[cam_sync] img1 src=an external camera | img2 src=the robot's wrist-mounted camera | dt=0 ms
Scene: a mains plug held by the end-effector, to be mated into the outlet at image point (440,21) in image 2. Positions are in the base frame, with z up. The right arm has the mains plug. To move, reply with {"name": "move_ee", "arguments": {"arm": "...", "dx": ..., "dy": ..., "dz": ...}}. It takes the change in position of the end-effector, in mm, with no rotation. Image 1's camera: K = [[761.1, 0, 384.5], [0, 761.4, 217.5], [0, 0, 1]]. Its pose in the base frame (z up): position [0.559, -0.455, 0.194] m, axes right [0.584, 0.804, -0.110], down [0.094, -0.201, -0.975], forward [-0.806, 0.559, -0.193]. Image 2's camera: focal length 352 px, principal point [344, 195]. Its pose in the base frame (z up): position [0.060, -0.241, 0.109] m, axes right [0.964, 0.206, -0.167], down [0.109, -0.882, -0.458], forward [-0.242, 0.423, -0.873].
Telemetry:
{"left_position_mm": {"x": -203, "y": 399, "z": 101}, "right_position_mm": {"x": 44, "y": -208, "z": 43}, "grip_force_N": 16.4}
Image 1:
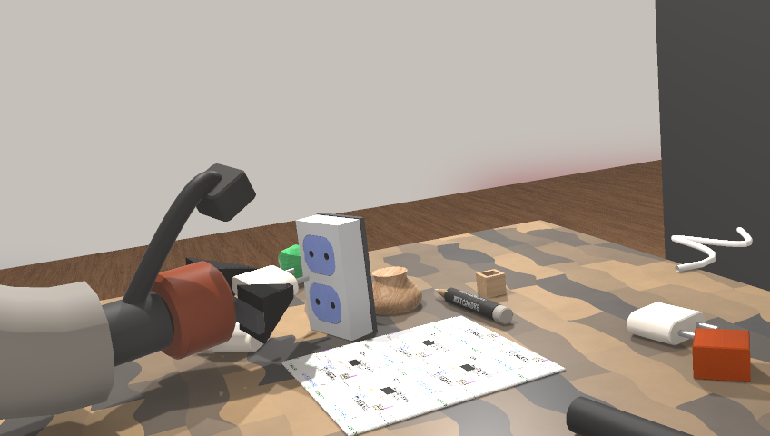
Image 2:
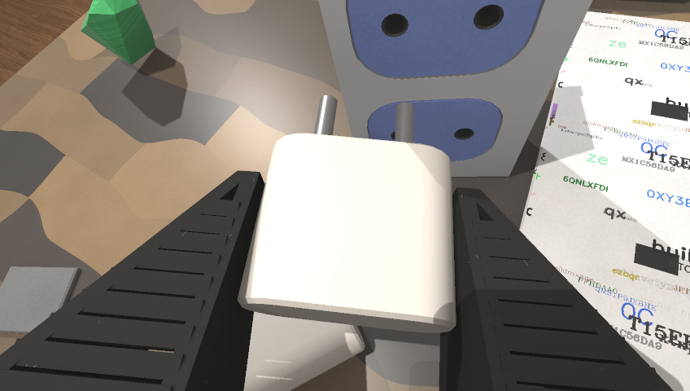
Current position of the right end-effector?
{"x": 44, "y": -208, "z": 43}
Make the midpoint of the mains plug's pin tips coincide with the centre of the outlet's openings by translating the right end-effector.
{"name": "move_ee", "arguments": {"arm": "right", "dx": 16, "dy": 9, "dz": 15}}
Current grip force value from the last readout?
16.4 N
